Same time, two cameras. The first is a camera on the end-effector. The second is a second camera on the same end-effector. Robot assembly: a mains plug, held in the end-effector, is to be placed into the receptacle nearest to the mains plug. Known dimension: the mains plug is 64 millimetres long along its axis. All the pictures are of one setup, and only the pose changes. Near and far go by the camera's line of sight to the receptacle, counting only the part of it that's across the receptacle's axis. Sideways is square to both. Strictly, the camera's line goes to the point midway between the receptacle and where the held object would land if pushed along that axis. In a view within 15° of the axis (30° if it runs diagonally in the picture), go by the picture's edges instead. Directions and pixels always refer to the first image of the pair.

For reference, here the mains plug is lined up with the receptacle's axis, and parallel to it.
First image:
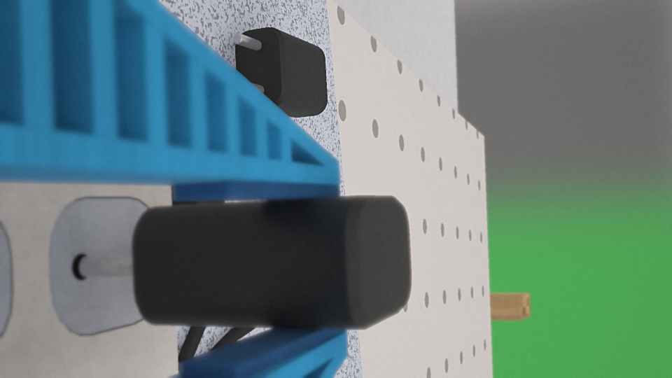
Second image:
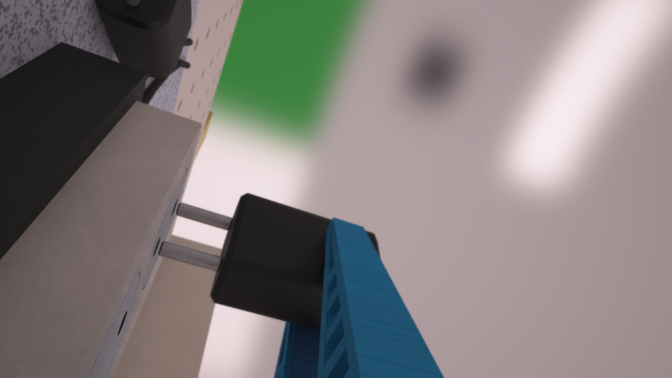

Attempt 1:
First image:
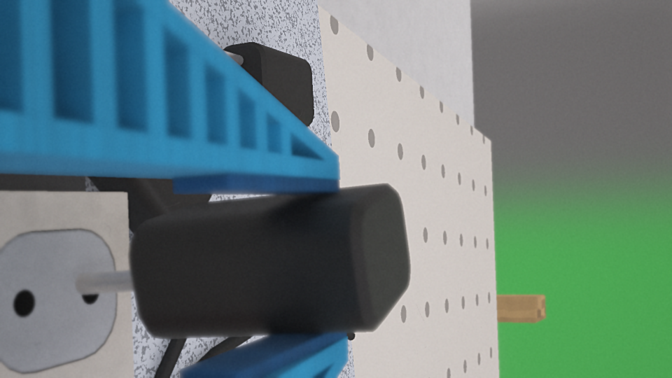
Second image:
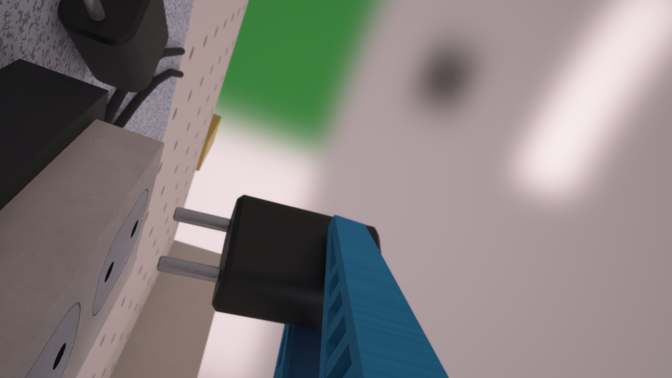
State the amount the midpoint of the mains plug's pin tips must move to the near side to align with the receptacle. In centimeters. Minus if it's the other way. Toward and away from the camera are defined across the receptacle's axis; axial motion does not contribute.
0.4

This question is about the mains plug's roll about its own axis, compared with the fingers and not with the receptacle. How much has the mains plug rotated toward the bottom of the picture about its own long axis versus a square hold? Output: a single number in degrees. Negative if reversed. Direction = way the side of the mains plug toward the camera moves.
10

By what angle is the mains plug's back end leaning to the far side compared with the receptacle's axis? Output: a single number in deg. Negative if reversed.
4

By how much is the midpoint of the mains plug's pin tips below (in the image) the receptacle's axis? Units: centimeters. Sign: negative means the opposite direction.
-0.6

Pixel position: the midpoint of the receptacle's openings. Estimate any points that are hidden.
(59, 297)

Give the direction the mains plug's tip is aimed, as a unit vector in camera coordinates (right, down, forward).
[-0.94, 0.10, 0.33]

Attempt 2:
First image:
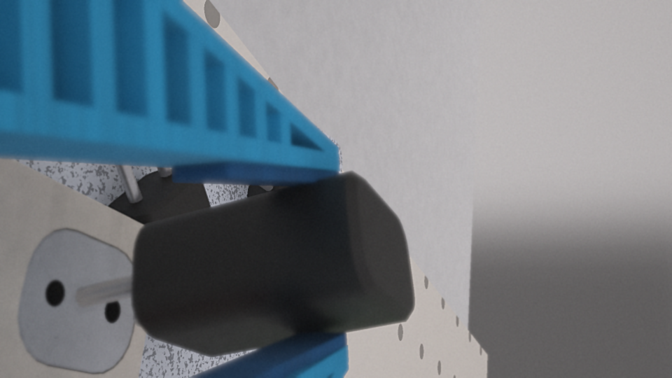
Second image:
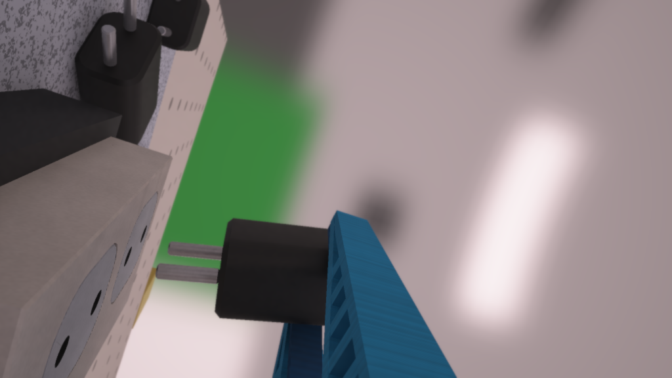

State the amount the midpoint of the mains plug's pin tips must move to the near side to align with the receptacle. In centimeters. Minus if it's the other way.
-0.2

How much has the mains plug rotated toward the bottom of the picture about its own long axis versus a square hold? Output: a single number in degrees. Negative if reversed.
-22

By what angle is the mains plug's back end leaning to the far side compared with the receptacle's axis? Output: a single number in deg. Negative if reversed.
2

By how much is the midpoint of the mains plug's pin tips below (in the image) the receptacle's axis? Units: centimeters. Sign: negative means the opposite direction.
0.1

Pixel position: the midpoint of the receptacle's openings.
(85, 302)

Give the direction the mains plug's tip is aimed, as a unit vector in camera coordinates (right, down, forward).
[-0.92, 0.23, 0.30]

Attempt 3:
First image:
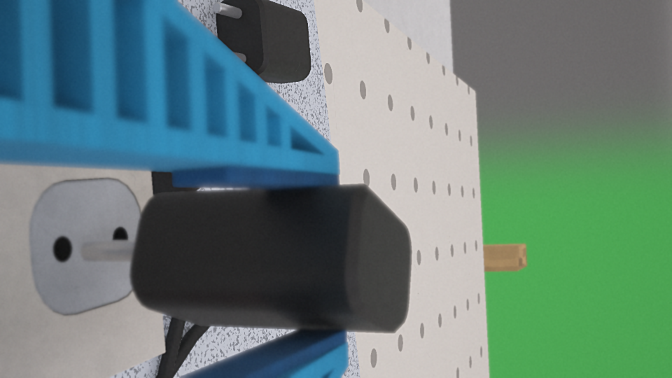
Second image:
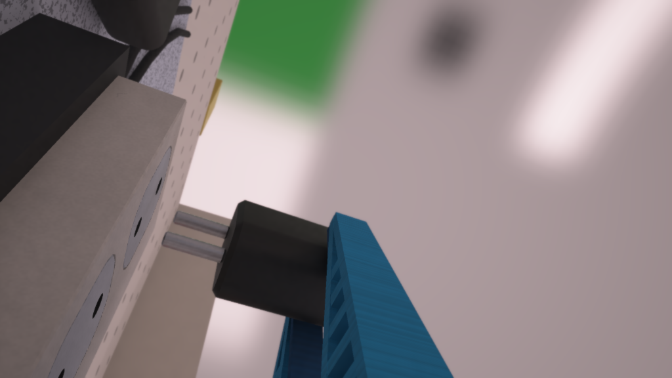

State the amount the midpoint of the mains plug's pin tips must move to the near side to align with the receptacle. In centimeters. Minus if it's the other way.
-0.1

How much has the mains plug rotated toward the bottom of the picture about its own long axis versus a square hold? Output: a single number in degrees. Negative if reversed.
-19

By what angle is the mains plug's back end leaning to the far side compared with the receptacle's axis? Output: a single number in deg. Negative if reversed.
0

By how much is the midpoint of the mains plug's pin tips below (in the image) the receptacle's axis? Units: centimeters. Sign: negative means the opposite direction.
0.4

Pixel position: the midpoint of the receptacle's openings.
(93, 243)

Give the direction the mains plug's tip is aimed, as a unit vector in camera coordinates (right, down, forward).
[-0.92, 0.04, 0.38]

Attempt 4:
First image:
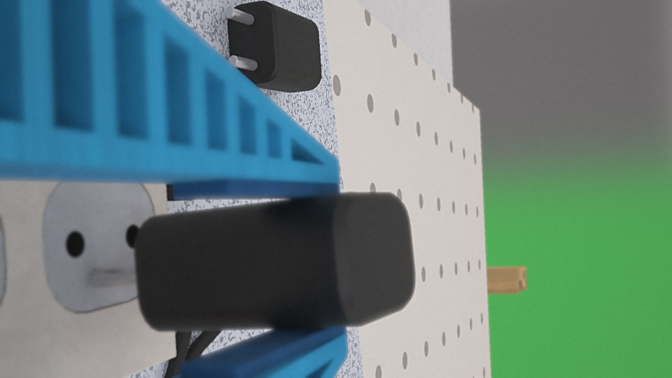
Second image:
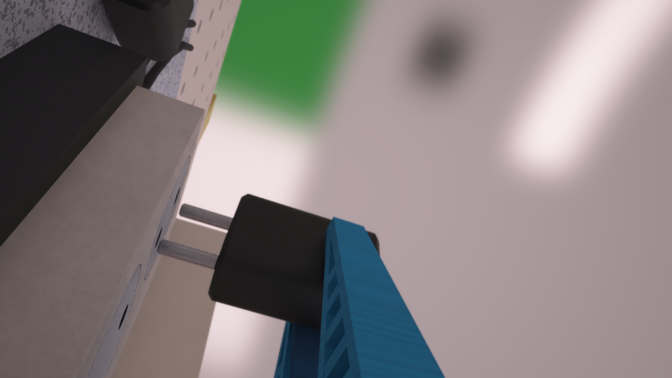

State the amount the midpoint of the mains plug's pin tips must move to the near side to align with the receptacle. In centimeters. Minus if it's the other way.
0.6

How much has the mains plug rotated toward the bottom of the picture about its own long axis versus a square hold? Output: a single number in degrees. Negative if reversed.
0

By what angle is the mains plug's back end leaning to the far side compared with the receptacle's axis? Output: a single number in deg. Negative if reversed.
-5

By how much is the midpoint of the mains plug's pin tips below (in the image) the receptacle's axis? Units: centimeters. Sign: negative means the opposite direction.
0.8

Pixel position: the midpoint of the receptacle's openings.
(106, 240)

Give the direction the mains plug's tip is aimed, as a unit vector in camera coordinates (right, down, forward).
[-0.89, 0.11, 0.44]

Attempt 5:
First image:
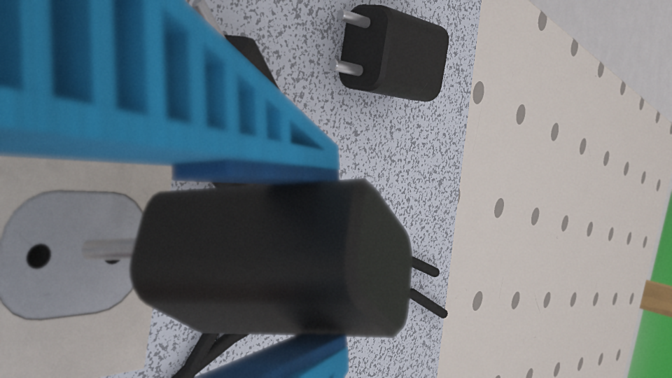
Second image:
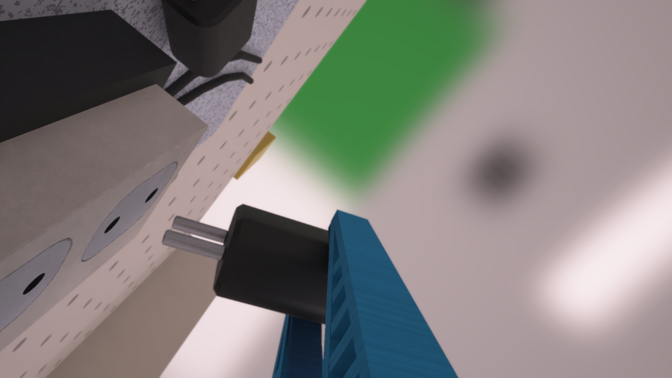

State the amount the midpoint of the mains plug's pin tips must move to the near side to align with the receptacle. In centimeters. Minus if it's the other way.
0.2

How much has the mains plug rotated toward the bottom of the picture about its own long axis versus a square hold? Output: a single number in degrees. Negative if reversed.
-25

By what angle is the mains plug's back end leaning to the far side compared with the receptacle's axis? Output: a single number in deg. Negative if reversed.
9

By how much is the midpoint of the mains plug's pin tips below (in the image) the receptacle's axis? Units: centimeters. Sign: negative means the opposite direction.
-0.1

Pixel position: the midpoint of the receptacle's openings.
(78, 254)

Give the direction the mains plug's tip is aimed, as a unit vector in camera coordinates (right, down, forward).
[-0.92, 0.05, 0.38]
